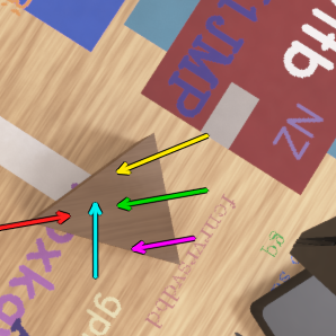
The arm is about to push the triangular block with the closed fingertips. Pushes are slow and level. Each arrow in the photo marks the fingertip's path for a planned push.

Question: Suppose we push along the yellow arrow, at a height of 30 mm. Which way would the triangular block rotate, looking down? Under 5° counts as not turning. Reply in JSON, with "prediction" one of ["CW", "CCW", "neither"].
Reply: {"prediction": "CCW"}
